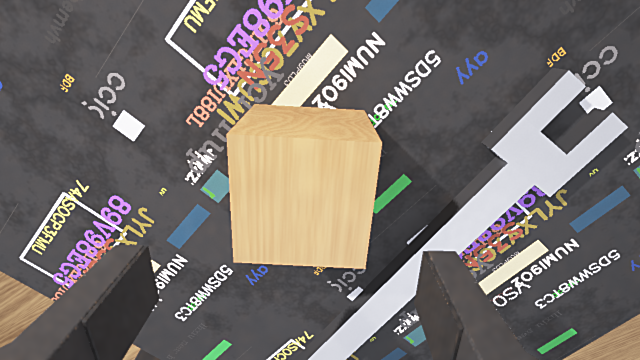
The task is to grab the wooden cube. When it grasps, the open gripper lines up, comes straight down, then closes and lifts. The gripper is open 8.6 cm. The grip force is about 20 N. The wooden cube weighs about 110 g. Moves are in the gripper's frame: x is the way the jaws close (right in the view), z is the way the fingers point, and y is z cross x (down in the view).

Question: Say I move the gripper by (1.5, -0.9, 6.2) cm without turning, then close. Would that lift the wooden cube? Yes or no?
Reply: Yes

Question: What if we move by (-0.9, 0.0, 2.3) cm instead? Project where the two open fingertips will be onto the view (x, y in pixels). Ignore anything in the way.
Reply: (159, 234) and (380, 238)
